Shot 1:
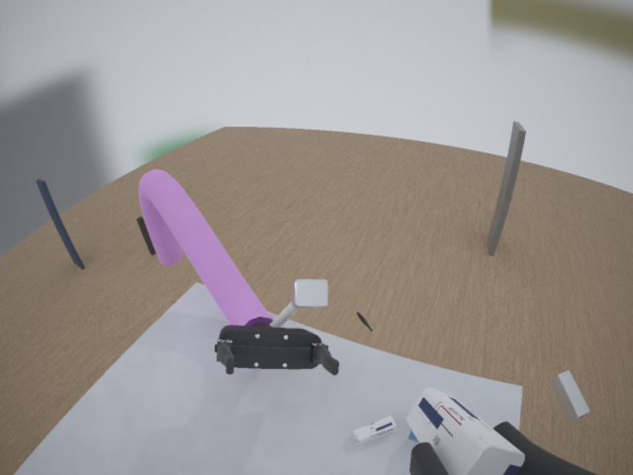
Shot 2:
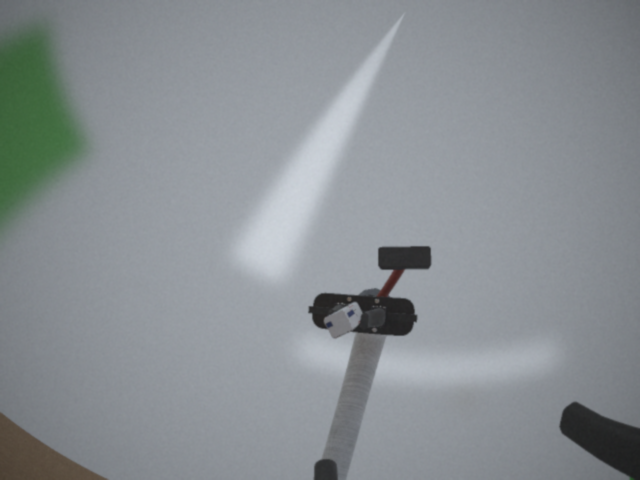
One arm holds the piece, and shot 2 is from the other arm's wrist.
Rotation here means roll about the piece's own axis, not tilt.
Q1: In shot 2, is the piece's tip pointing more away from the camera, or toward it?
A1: Toward

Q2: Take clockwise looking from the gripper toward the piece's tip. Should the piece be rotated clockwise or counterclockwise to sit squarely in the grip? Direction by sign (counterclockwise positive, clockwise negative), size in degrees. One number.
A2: +31

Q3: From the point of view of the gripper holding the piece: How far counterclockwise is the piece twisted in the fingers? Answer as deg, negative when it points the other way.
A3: -31
